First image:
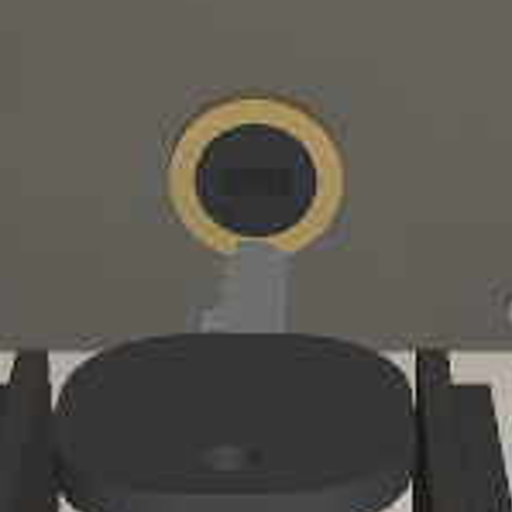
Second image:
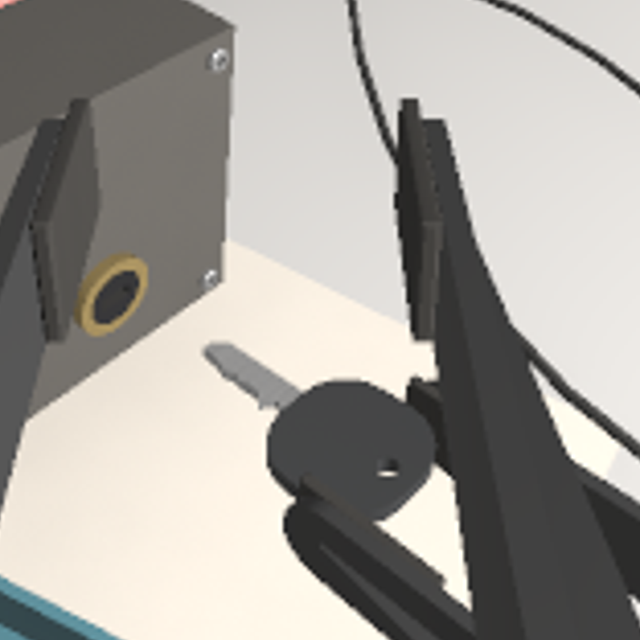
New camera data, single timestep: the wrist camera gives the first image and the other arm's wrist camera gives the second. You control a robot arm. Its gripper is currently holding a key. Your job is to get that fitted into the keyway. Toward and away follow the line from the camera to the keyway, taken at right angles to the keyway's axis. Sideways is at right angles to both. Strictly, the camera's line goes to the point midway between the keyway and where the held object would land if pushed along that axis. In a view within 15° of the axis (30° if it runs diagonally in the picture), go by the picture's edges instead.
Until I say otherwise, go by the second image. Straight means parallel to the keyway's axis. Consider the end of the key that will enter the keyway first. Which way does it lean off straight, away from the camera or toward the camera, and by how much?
Away from the camera, 3°
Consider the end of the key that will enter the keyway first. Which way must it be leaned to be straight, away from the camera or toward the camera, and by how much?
Toward the camera, 3°
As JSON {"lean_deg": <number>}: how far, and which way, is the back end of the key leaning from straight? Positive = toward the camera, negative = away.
{"lean_deg": 3}
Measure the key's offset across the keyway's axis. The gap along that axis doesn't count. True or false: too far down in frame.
False
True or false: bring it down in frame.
True
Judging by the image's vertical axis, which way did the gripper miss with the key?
Up
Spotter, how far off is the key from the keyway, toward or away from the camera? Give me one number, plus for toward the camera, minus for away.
+3.4 mm
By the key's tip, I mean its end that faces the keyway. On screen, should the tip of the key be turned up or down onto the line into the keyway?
up
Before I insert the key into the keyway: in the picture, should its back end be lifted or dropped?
Dropped
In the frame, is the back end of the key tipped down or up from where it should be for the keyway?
up
